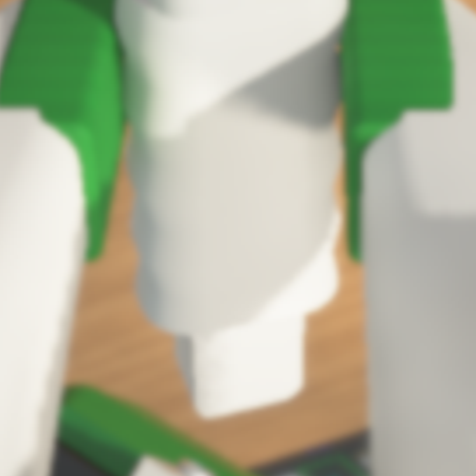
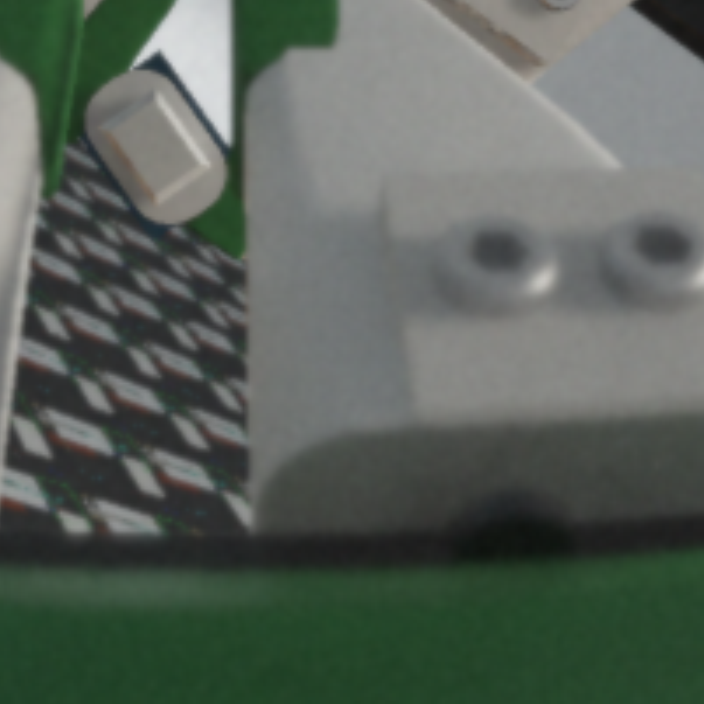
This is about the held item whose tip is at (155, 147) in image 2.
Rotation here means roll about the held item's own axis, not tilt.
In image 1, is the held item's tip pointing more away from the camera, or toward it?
away

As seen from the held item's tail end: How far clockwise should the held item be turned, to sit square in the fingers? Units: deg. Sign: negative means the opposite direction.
19

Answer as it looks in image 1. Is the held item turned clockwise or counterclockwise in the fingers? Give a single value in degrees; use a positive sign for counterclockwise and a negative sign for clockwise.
19

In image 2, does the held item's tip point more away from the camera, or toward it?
toward
